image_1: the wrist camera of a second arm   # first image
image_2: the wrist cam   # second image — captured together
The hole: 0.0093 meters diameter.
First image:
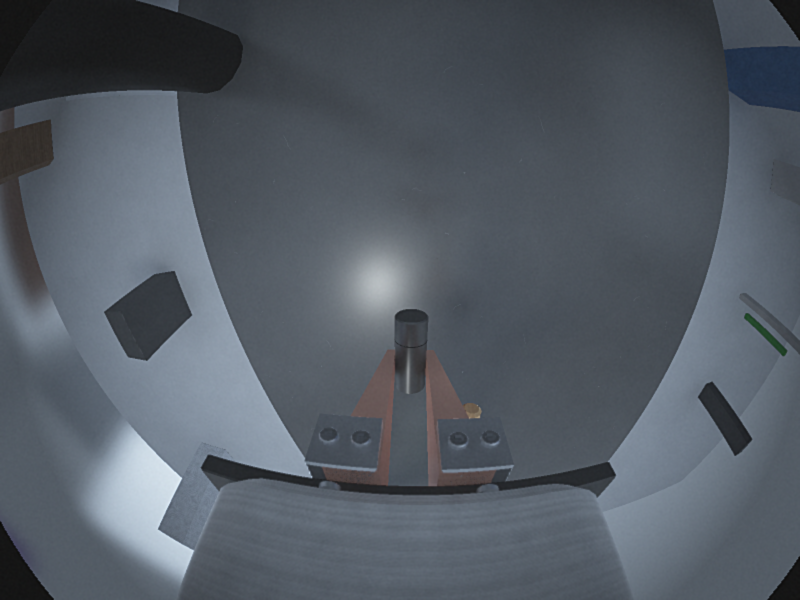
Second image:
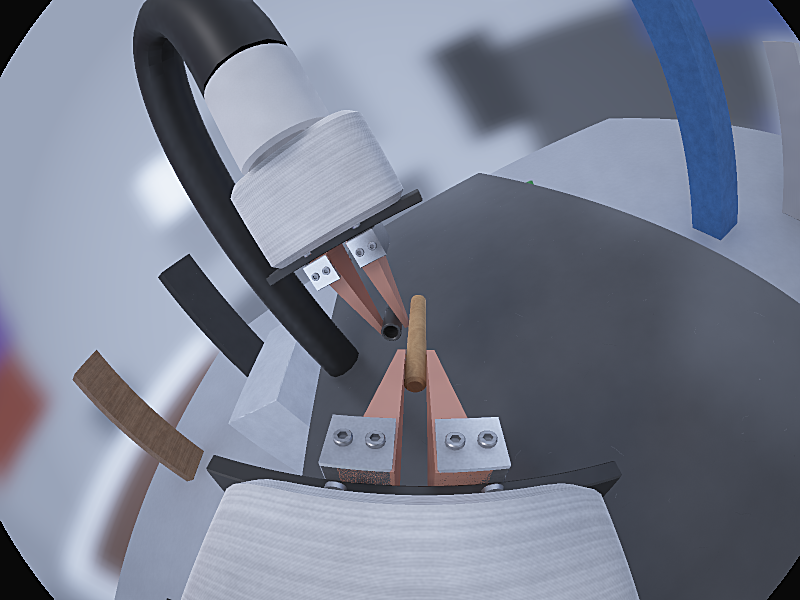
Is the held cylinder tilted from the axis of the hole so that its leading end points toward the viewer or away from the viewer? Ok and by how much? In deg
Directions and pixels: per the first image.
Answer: toward, 2.1°
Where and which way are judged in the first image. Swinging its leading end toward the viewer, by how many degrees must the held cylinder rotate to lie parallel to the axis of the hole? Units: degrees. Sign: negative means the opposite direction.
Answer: -2.1
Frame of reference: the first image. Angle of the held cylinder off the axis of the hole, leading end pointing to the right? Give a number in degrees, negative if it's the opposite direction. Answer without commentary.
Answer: 2.9
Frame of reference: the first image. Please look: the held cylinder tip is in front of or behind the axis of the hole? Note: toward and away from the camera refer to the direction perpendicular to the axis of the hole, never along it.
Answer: in front
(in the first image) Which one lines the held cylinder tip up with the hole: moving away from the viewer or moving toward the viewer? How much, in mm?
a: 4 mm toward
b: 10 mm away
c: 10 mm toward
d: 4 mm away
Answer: b
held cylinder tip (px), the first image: (471, 408)
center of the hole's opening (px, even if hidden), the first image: (410, 384)
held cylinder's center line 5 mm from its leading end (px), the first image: (469, 415)
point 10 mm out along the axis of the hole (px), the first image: (409, 400)
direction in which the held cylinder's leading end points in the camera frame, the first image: [0.06, -0.90, -0.43]
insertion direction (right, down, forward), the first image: [0.02, -0.92, -0.39]
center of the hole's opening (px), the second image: (391, 332)
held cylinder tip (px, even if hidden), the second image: (418, 300)
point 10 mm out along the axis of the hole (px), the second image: (389, 340)
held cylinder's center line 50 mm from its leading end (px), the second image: (416, 351)
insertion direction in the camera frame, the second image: [0.02, -0.41, 0.91]
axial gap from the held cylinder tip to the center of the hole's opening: 2 mm
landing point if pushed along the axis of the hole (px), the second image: (418, 299)
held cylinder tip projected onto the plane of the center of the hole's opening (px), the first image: (472, 404)
